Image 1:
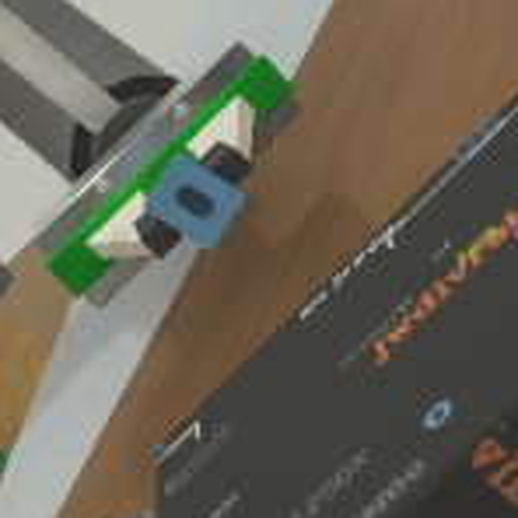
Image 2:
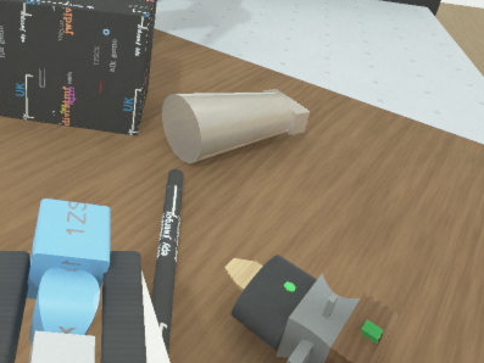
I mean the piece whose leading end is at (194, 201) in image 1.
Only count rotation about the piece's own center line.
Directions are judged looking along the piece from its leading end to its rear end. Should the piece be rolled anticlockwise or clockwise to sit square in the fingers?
clockwise
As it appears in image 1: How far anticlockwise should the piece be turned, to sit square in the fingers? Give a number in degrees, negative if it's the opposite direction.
-12
